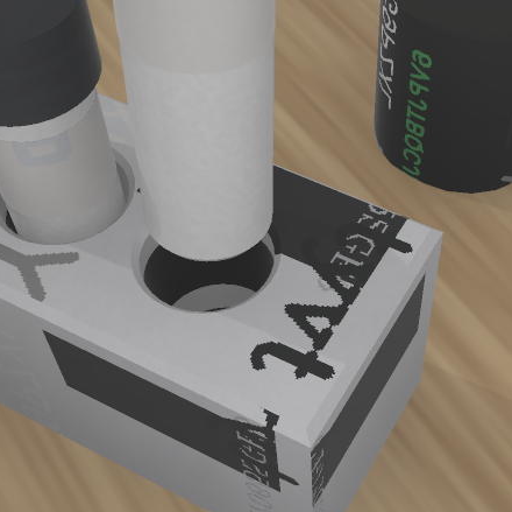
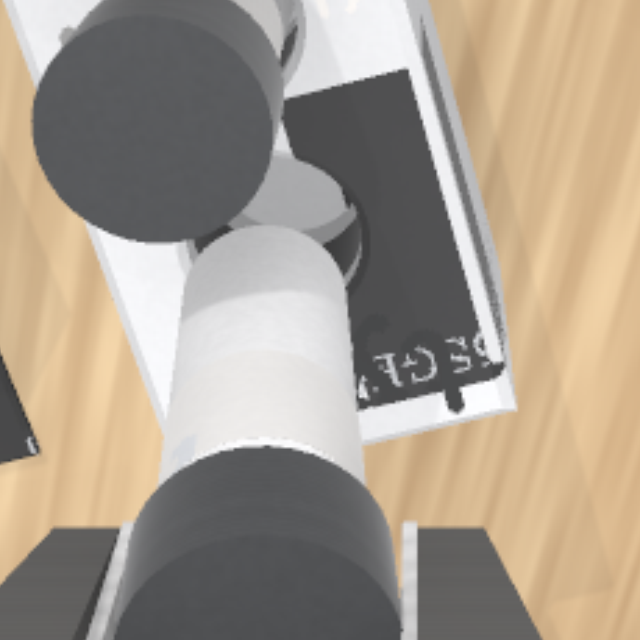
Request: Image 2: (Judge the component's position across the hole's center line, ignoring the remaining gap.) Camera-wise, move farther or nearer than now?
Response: Nearer
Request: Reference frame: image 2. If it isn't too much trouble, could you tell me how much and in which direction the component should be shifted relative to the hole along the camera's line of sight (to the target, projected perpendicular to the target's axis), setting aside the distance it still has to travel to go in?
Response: 2 mm toward the camera
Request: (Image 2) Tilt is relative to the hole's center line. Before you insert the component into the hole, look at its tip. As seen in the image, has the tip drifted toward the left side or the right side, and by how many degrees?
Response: The left side, 5 degrees
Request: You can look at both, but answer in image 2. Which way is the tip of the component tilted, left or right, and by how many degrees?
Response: Left, 5 degrees
